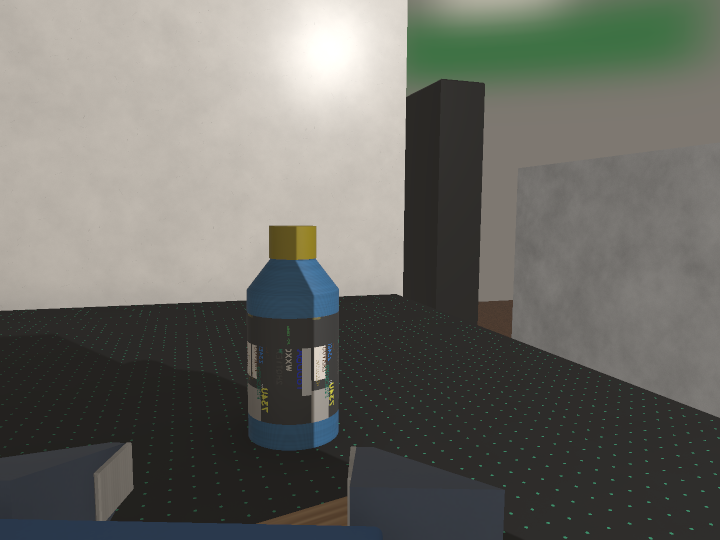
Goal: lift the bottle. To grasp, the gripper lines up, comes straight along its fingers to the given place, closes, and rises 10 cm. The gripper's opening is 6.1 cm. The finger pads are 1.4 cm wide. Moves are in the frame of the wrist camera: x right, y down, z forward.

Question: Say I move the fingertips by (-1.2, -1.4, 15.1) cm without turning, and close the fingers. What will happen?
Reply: A finger catches its edge, and pushes it aside.

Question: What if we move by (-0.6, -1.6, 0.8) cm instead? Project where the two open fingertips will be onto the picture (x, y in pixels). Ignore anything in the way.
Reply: (124, 402) and (331, 405)

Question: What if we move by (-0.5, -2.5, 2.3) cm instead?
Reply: (145, 361) and (334, 363)

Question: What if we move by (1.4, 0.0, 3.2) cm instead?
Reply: (215, 431) and (394, 434)
